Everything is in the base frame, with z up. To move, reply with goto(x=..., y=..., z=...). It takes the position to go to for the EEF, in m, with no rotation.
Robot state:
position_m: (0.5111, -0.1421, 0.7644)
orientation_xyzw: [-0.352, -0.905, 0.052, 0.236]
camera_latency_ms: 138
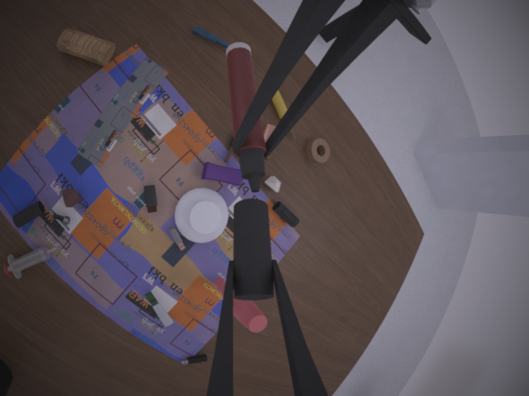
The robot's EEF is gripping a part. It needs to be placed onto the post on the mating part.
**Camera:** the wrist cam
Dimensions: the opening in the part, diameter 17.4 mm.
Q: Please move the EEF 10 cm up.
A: goto(x=0.5111, y=-0.1421, z=0.8644)
